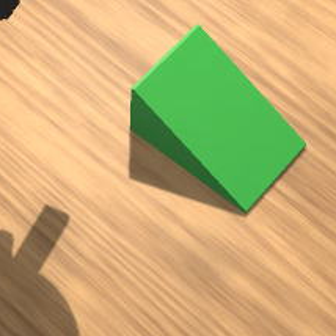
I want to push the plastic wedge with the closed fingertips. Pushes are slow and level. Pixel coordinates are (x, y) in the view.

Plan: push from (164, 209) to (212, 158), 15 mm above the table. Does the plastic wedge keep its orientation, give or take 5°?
No
